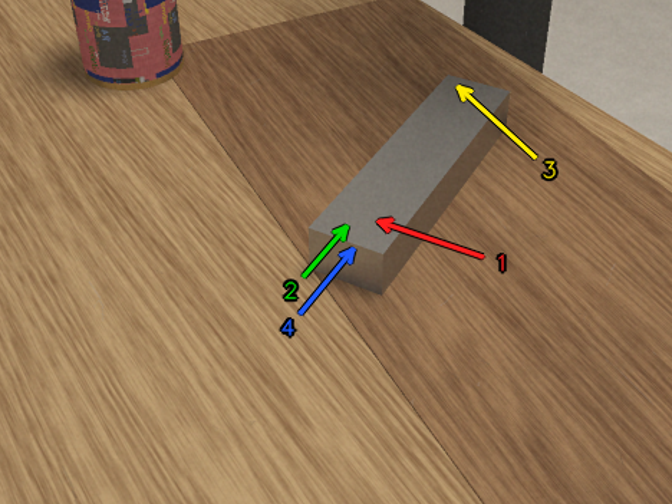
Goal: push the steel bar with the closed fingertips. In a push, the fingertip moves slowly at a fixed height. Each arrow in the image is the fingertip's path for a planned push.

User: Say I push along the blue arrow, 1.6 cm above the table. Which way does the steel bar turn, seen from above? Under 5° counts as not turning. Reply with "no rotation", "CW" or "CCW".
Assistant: no rotation
